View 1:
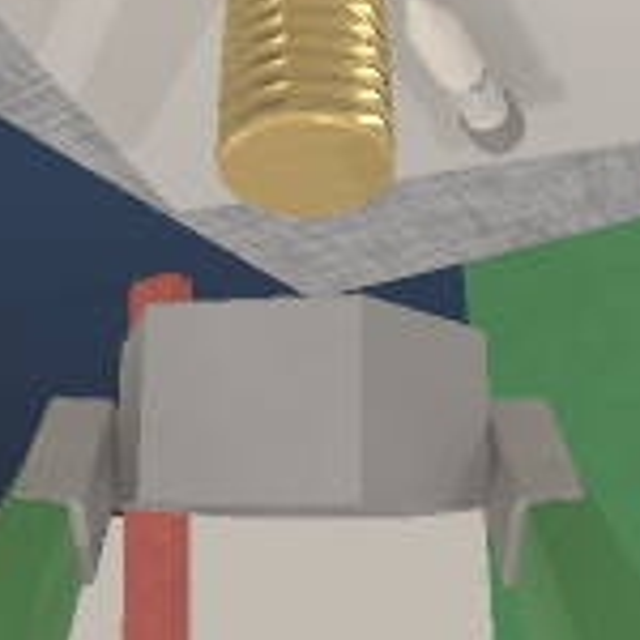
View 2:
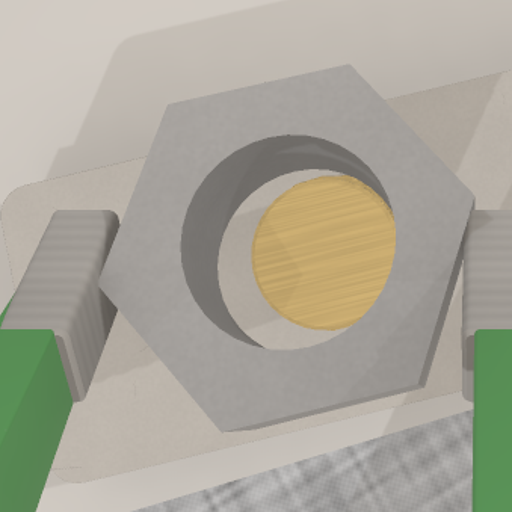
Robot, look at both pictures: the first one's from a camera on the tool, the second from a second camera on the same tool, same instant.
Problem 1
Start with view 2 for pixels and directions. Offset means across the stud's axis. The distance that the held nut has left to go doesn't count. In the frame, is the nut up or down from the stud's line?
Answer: It's up from the line in the frame.
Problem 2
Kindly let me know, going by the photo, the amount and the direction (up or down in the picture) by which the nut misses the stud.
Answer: Up, 0.8 mm
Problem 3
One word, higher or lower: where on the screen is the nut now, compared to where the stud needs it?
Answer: higher
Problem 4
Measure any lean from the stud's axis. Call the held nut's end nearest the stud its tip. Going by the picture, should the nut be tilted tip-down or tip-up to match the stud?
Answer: tip-up
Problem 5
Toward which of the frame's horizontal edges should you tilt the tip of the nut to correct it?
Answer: Toward the top edge
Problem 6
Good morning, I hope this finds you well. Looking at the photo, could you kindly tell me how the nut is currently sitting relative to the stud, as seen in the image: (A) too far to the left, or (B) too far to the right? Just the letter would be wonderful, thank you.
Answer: B
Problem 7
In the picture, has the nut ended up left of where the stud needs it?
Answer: No
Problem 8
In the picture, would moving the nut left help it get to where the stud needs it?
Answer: Yes
